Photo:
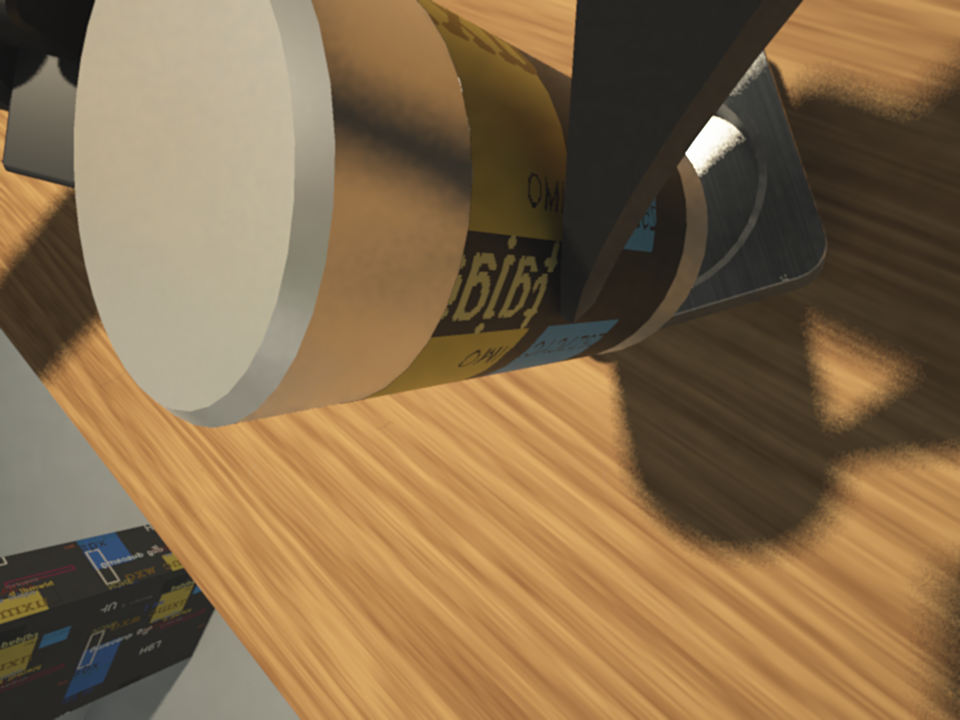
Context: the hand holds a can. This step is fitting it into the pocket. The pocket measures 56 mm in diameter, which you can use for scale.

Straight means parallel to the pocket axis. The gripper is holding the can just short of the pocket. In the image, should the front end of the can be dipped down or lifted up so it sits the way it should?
down
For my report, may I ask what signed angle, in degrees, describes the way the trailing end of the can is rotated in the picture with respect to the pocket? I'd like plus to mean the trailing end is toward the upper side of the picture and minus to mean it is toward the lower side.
-7°
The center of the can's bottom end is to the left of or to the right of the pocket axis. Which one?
left
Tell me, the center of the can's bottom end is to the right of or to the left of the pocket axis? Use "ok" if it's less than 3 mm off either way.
ok
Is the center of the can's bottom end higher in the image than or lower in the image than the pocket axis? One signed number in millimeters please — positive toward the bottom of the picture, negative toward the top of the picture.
20.3
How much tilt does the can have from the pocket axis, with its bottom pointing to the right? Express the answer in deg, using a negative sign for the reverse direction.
10
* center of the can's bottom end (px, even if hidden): (592, 237)
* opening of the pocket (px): (642, 189)
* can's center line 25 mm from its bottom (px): (526, 228)
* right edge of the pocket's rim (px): (758, 171)
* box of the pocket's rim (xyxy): [546, 84, 757, 293]
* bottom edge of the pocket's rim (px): (643, 293)
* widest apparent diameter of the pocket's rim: 226 px
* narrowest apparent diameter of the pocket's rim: 194 px
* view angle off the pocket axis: 22°
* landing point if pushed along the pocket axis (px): (634, 266)
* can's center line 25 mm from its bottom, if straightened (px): (547, 207)
